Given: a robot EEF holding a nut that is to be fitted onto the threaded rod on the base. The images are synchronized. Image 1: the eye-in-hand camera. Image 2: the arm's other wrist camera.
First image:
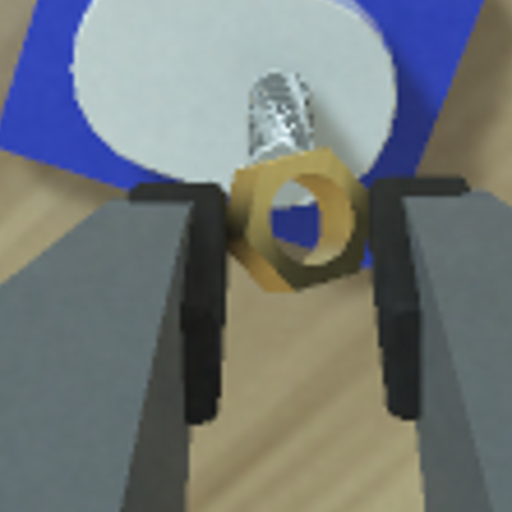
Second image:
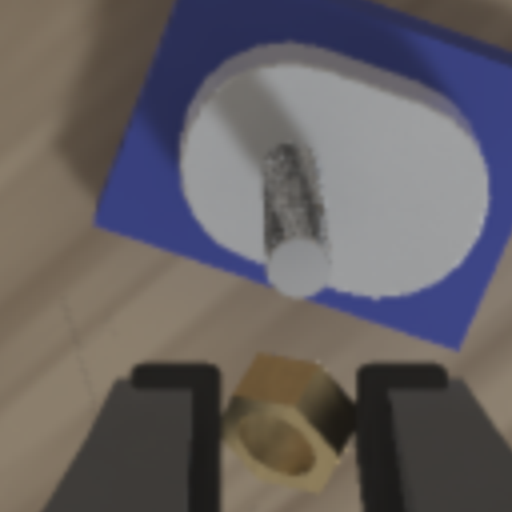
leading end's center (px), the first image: (281, 222)
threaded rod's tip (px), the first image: (280, 176)
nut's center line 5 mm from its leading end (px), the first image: (311, 219)
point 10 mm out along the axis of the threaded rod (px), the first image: (280, 215)
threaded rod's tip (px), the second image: (298, 268)
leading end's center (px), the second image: (303, 398)
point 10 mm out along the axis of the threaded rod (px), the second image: (302, 318)
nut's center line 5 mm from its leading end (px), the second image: (276, 443)
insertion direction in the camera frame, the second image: [0.00, -0.29, 0.96]
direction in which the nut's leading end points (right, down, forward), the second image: [0.44, -0.57, 0.69]
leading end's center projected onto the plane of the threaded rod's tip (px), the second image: (296, 296)
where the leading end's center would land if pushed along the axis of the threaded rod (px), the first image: (281, 146)

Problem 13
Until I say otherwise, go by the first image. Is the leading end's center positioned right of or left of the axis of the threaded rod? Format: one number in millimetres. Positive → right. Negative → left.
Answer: 0.1

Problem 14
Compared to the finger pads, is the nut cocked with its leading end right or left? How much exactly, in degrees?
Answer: left, 26°

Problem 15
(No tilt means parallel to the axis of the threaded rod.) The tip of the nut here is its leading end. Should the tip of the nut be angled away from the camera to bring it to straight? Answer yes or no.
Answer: no

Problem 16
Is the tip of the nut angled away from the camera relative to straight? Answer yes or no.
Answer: yes

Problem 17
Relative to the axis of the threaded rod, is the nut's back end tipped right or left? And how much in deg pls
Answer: right, 26°

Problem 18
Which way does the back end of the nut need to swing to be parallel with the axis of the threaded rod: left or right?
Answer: left

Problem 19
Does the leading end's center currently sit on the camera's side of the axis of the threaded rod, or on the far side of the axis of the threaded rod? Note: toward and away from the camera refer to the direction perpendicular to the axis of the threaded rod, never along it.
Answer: camera's side

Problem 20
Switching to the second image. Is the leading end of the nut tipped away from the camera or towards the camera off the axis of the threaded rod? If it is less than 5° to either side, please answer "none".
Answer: towards

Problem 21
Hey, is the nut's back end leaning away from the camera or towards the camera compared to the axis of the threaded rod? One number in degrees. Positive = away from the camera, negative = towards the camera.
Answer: 21
